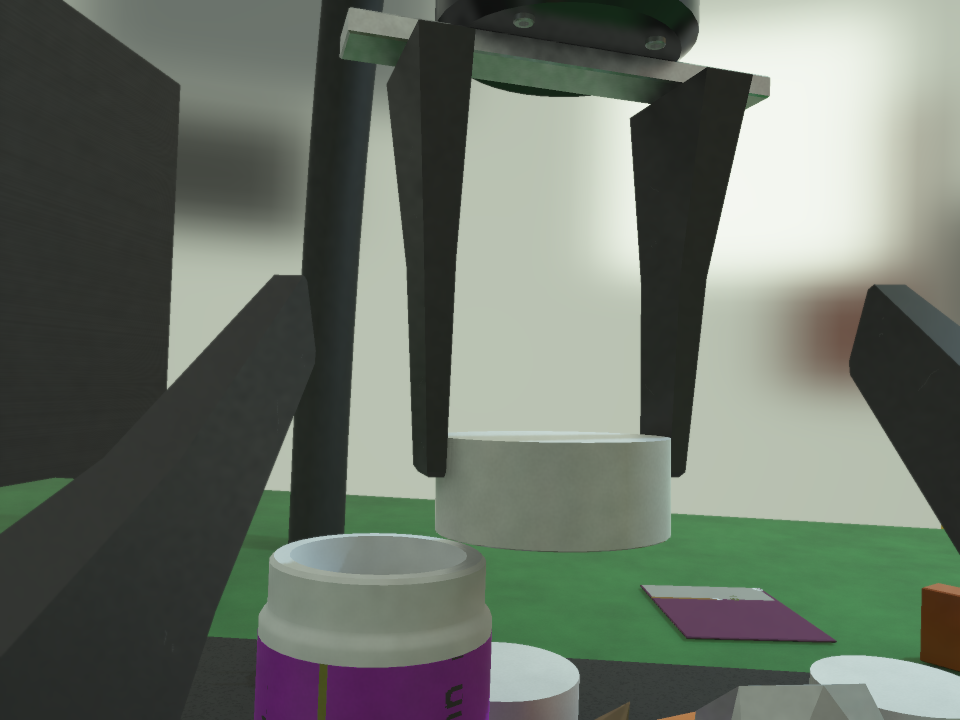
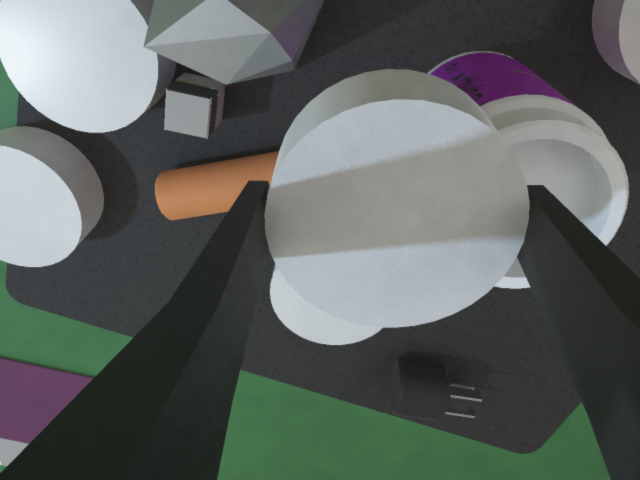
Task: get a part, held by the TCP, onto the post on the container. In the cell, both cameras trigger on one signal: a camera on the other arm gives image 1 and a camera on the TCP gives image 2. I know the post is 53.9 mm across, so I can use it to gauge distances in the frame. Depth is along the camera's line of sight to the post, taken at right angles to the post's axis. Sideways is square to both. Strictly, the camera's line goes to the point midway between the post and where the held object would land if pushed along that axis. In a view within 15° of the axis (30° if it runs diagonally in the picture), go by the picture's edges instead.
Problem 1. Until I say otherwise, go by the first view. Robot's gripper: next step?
Shift the part 43 mm to the left. Then slide it straight on.
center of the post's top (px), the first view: [379, 553]
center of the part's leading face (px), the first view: [551, 530]
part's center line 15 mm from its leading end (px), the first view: [551, 470]
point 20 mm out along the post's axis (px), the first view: [382, 473]
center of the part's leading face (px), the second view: [387, 182]
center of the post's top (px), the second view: [529, 213]
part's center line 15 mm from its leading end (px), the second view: [392, 209]
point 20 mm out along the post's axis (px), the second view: [553, 250]
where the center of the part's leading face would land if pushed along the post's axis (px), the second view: [386, 171]
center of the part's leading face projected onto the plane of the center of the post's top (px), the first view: [550, 559]

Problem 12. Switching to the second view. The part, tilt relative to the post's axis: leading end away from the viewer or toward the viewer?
toward

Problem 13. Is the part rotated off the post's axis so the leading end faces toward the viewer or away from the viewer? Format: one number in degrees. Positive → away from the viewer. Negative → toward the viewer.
-2

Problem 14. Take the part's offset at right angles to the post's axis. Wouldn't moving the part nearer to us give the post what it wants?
No

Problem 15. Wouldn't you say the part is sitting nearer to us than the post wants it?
Yes
